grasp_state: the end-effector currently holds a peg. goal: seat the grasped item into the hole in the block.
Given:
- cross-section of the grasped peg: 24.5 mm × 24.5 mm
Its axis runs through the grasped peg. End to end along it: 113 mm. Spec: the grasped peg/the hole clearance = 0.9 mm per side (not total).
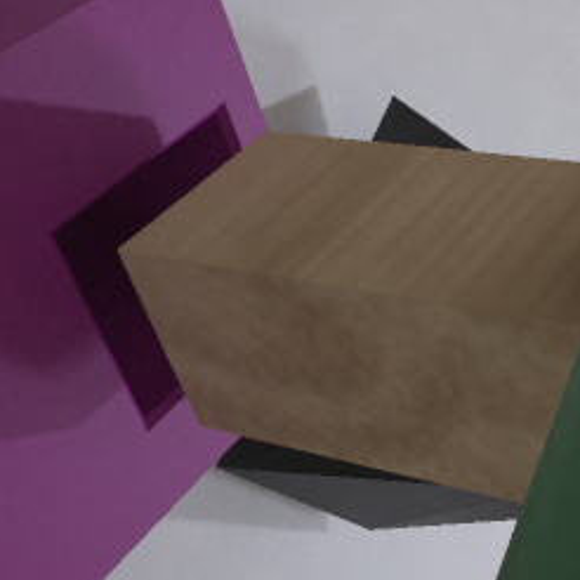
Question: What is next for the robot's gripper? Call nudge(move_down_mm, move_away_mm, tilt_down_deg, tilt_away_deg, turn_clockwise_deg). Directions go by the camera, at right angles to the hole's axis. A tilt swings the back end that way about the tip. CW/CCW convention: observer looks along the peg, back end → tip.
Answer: nudge(-0.5, 0.5, 0, 0, 0)
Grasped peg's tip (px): [233, 276]
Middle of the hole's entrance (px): [186, 264]
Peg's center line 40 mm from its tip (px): [531, 326]
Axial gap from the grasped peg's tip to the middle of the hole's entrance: 8.0 mm
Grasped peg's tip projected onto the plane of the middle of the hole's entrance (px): [182, 267]
